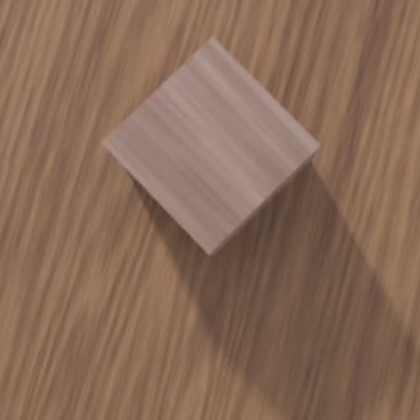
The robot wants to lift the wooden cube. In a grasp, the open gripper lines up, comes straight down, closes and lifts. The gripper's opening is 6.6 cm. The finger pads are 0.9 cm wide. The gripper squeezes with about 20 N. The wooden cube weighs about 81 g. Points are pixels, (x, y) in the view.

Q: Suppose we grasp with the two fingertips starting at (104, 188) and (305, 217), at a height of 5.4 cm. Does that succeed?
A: No.
